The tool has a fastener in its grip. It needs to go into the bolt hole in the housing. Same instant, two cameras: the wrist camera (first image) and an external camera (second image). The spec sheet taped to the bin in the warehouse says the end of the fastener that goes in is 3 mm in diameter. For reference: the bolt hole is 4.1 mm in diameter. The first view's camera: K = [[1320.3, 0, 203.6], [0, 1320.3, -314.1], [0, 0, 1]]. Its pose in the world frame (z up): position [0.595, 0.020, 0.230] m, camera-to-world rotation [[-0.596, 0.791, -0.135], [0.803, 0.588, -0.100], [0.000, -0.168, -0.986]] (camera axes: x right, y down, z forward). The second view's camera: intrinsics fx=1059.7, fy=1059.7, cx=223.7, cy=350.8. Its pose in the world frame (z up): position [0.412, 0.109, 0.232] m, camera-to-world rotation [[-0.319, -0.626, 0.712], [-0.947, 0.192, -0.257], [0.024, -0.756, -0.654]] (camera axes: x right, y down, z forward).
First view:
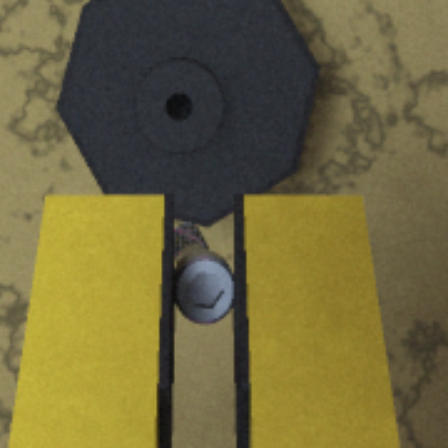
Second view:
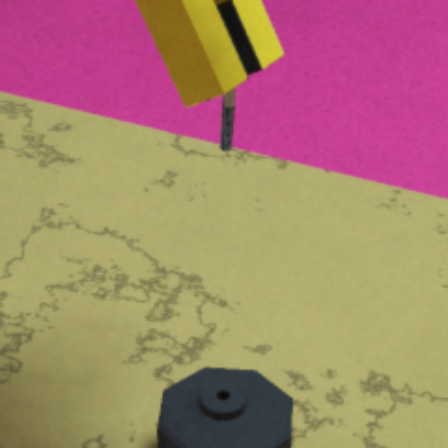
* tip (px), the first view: (186, 239)
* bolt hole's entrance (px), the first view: (179, 107)
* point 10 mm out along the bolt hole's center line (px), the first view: (177, 117)
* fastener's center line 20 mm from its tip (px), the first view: (202, 281)
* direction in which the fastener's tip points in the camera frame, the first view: [-0.07, 0.25, 0.97]
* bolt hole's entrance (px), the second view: (223, 395)
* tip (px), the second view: (225, 148)
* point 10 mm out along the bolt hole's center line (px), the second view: (224, 369)
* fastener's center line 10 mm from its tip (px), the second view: (228, 111)
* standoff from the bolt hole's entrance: 81.1 mm
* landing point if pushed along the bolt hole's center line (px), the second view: (218, 399)
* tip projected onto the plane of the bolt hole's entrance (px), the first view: (193, 107)
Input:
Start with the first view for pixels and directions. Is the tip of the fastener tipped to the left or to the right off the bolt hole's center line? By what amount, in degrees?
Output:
left, 4°
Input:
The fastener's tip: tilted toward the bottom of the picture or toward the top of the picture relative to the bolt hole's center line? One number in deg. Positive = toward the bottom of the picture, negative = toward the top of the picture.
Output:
5
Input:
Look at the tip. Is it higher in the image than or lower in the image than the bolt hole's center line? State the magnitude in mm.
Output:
lower, 0.1 mm
